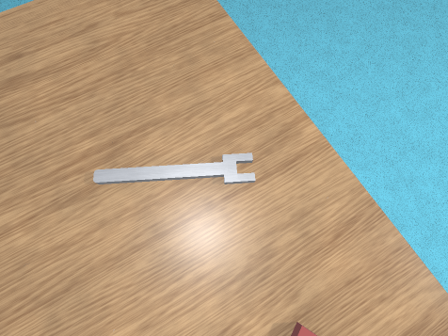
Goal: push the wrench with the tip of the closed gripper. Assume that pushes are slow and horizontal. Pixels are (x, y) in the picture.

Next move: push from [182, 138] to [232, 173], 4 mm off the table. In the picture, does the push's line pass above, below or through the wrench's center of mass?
Above it

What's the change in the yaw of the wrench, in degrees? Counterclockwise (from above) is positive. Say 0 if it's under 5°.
-14
